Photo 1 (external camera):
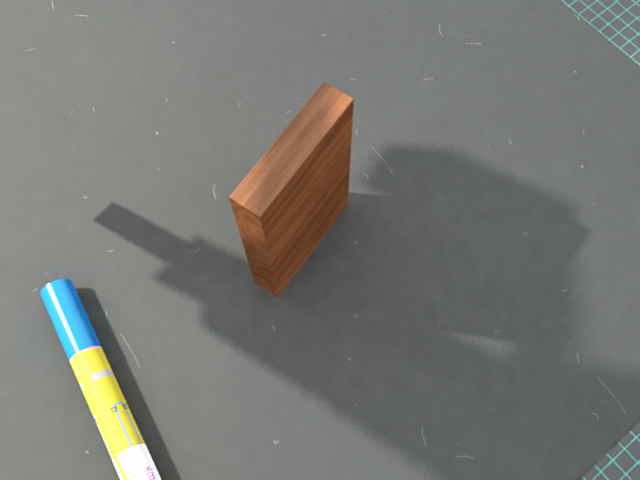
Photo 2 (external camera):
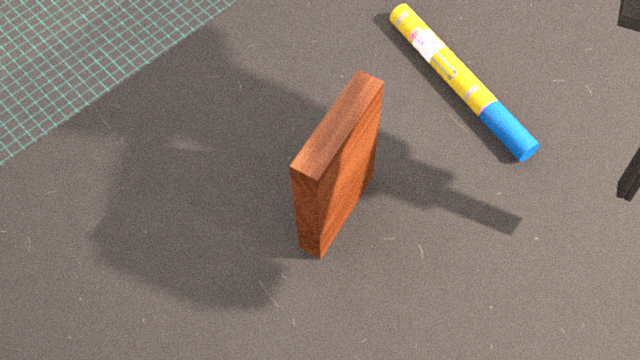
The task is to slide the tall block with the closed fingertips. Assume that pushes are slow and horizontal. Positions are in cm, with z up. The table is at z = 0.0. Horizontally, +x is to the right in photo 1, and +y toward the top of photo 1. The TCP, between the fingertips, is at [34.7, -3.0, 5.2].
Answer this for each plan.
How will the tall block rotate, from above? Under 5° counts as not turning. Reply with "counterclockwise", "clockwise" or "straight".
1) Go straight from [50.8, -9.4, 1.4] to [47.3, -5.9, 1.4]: clockwise
